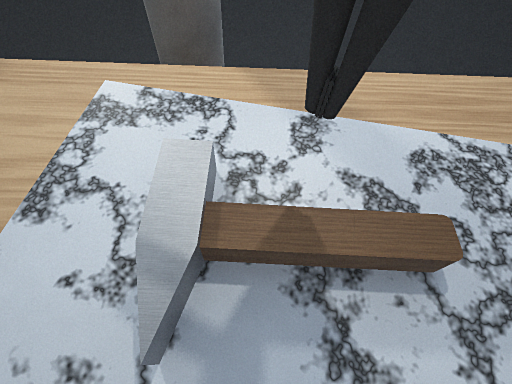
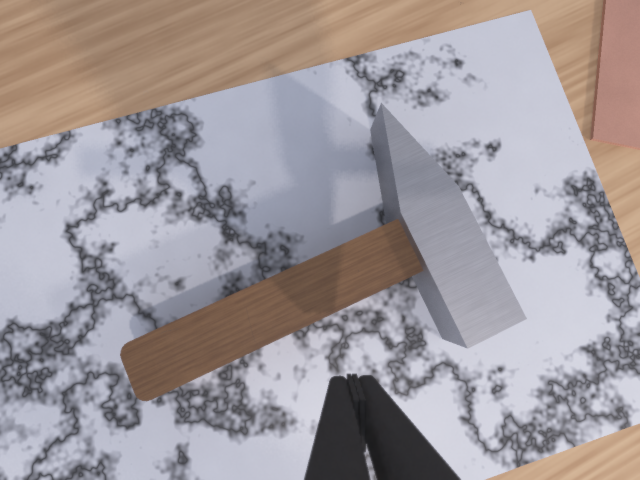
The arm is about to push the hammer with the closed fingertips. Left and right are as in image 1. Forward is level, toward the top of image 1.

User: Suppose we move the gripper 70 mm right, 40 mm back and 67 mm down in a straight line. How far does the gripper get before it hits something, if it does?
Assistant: About 89 mm
